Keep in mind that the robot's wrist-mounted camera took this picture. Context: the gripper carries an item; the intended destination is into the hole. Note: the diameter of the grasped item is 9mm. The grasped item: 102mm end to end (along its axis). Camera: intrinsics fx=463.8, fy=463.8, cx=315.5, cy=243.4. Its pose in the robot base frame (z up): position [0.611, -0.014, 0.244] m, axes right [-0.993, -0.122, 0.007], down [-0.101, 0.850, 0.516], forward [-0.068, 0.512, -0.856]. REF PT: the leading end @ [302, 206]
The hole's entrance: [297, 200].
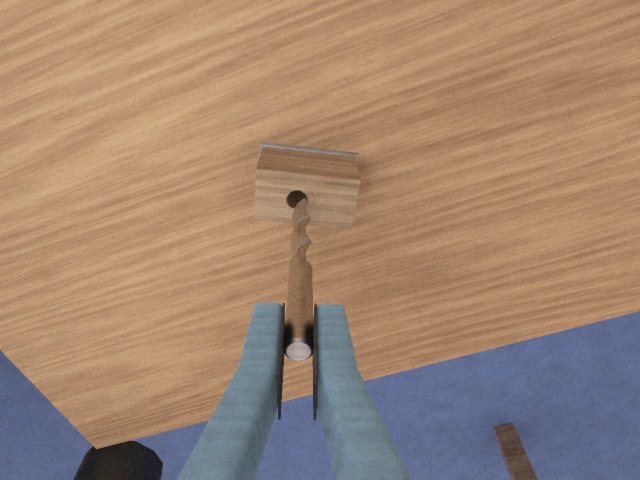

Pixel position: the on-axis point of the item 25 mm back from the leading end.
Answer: [301, 230]
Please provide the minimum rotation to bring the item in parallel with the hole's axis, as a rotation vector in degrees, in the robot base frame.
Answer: [-2, 0, 0]
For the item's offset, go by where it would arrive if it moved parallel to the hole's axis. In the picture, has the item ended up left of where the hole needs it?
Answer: No
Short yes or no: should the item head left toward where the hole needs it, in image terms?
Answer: Yes
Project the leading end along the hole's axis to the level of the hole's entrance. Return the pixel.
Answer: [302, 201]
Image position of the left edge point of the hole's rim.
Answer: [286, 199]
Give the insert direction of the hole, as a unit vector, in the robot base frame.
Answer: [0.00, 0.00, -1.00]
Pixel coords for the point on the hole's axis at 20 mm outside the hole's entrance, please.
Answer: [295, 219]
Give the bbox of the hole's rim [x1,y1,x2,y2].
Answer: [286, 191, 307, 209]
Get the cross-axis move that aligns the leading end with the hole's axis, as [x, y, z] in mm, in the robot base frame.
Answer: [2.5, 0.0, 0.0]
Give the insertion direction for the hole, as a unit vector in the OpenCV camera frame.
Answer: [-0.01, -0.52, 0.86]
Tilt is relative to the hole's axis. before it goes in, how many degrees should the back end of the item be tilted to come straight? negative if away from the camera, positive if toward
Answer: -2.2°
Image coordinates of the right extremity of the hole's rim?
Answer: [307, 201]
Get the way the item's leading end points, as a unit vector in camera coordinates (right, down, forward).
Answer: [-0.02, -0.48, 0.87]
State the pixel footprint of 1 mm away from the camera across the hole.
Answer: 1.8
